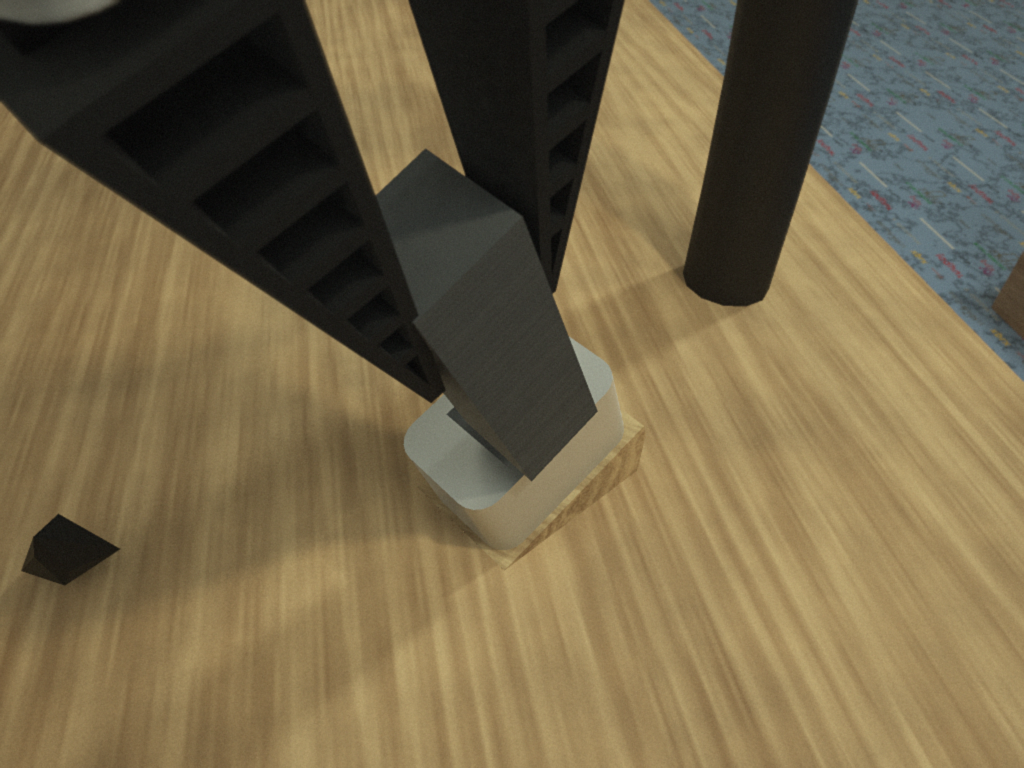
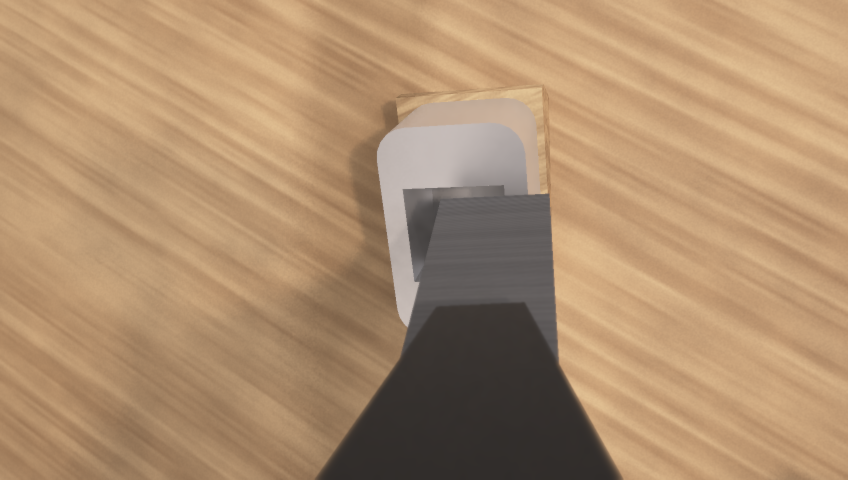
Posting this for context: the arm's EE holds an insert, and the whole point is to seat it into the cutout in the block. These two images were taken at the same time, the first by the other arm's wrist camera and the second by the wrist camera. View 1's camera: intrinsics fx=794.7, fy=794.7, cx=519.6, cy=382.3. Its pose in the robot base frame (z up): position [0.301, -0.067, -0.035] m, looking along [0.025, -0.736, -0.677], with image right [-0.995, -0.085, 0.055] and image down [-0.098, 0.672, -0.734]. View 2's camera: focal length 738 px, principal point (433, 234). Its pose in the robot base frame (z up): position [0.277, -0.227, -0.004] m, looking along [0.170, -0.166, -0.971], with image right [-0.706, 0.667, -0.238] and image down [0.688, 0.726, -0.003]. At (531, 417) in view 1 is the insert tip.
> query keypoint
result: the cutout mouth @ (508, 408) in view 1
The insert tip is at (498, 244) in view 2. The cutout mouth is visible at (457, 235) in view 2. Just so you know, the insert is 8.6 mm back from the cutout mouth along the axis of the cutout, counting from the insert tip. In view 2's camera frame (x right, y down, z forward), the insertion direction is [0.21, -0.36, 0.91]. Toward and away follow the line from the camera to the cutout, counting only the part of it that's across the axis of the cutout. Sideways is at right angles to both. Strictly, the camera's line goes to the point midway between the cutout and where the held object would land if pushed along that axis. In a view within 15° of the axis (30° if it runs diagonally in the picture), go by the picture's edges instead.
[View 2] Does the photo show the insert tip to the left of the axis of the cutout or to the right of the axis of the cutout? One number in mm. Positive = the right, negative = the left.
12
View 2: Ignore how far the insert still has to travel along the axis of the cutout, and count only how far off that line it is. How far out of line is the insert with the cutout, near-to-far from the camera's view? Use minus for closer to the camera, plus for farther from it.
-6 mm
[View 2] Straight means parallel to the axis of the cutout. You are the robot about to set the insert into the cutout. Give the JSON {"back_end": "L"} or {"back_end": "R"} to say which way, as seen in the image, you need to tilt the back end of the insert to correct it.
{"back_end": "L"}
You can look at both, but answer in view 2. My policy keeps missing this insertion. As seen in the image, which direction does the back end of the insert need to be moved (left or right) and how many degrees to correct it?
Left, 7 degrees
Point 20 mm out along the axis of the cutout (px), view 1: (493, 376)
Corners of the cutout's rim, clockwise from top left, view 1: (446, 414), (509, 355), (571, 401), (506, 466)
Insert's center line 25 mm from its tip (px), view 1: (512, 386)
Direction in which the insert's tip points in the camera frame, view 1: [0.23, 0.40, 0.89]
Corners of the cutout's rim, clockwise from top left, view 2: (402, 189), (504, 185), (511, 281), (414, 281)
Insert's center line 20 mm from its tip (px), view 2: (495, 279)
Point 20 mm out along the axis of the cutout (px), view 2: (444, 261)
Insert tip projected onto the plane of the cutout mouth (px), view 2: (501, 233)
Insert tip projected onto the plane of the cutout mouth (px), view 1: (536, 429)
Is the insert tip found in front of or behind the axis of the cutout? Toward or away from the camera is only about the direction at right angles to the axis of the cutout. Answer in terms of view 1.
In front
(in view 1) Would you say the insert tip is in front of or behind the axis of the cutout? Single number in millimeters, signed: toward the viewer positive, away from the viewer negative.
12
